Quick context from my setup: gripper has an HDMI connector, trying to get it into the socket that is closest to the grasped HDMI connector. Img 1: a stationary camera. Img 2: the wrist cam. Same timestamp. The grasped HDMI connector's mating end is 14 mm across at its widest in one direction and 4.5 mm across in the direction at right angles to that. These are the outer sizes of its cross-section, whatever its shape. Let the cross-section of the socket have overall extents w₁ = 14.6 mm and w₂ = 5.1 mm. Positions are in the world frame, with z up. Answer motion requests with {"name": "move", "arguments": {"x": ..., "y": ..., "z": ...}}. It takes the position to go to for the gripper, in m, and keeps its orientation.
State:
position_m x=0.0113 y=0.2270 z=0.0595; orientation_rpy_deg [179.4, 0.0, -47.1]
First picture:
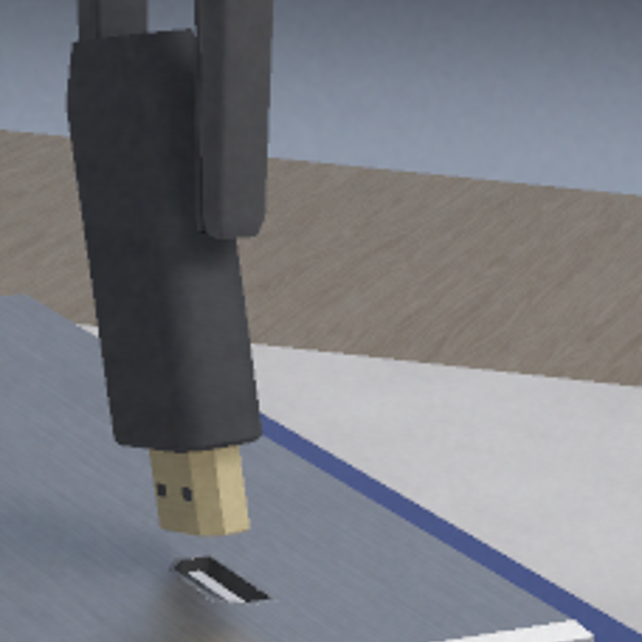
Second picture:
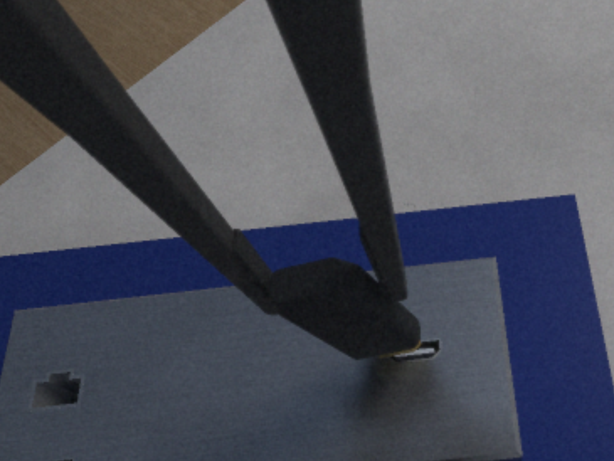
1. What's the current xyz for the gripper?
x=0.0113 y=0.2270 z=0.0595
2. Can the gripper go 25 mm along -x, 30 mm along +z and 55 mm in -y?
{"name": "move", "arguments": {"x": -0.0137, "y": 0.1720, "z": 0.0895}}
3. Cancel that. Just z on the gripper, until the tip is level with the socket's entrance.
{"name": "move", "arguments": {"x": 0.0113, "y": 0.2270, "z": 0.0553}}
